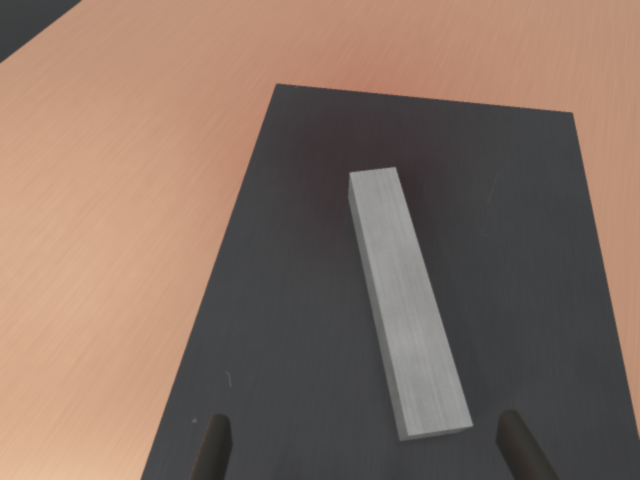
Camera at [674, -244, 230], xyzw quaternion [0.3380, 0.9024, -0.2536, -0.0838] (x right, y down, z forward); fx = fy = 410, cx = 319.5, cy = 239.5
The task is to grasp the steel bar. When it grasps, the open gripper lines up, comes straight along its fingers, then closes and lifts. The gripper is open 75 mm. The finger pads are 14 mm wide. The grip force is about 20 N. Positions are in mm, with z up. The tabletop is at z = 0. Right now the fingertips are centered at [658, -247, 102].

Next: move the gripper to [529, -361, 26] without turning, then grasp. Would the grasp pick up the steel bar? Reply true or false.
false

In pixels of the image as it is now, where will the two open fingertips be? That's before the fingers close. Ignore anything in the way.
[320, 159] and [434, 157]

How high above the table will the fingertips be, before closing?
26 mm
